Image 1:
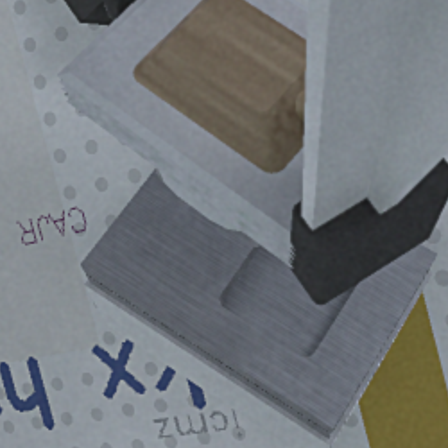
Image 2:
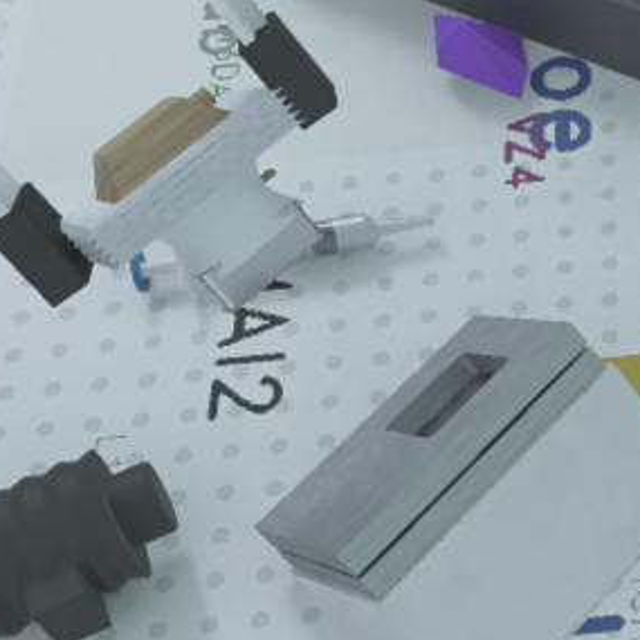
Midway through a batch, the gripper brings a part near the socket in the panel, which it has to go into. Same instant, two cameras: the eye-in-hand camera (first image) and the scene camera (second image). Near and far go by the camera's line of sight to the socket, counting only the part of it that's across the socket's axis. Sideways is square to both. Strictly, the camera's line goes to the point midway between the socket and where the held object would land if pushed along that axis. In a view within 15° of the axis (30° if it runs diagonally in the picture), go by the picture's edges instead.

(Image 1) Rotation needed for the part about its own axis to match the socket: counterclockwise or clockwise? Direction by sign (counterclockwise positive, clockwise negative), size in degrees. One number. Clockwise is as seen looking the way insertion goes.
5.5
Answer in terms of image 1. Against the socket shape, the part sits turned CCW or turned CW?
CW
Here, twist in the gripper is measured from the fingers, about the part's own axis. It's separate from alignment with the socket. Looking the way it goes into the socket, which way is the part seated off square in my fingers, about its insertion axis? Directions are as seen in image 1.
Counterclockwise
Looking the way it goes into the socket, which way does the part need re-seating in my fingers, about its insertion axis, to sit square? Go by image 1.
Clockwise
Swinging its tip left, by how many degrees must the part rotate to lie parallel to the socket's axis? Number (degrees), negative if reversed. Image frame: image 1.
0.0
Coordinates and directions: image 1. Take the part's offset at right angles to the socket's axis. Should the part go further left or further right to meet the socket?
right
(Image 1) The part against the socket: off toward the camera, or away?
away
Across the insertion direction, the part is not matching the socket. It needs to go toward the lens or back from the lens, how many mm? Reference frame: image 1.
Toward the lens, 8.2 mm.
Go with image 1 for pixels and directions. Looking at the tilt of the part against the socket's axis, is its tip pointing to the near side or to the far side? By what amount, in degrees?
0.0 degrees
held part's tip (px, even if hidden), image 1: (246, 168)
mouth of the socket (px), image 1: (291, 286)
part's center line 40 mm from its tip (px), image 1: (243, 72)
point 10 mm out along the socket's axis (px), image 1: (292, 274)
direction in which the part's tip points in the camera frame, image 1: [0.01, 0.43, 0.90]
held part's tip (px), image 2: (264, 270)
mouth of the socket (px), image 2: (446, 393)
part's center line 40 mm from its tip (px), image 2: (158, 150)
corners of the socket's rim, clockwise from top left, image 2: (382, 429), (462, 352), (512, 357), (430, 439)
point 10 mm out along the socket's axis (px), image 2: (424, 367)
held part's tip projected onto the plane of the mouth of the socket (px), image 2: (406, 431)
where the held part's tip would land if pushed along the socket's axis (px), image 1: (249, 258)
